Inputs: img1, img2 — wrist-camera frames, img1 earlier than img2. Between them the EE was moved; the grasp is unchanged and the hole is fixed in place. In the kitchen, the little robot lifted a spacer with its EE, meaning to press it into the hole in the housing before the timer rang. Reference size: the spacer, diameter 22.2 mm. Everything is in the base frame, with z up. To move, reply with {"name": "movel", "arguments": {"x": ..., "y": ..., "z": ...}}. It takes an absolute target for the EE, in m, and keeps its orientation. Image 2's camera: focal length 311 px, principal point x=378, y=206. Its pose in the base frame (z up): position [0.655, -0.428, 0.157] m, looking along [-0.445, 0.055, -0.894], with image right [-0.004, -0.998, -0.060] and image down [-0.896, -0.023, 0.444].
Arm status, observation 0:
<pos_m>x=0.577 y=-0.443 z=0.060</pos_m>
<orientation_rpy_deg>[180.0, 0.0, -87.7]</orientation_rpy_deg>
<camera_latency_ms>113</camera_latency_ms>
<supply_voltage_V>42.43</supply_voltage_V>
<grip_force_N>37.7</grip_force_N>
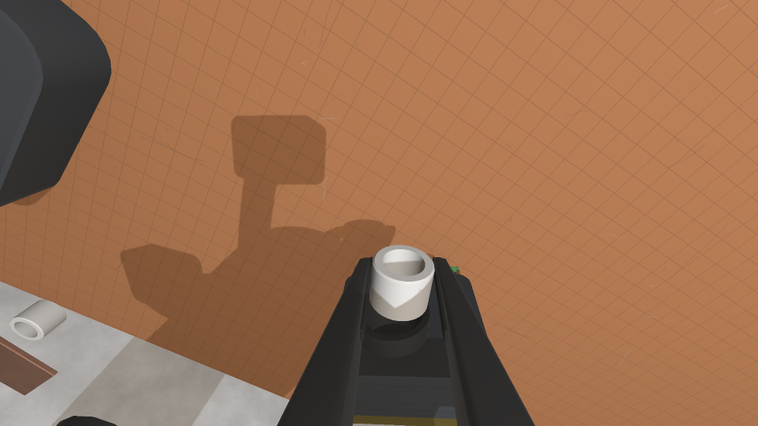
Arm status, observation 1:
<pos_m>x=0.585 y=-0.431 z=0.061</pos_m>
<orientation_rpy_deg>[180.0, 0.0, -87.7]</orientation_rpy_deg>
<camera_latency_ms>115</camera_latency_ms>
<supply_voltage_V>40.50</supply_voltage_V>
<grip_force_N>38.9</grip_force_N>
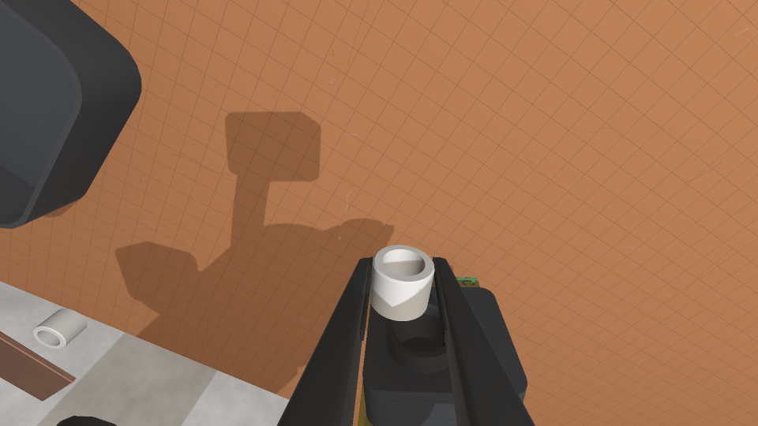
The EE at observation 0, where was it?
x=0.577 y=-0.443 z=0.060
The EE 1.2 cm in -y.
{"name": "movel", "arguments": {"x": 0.585, "y": -0.443, "z": 0.061}}
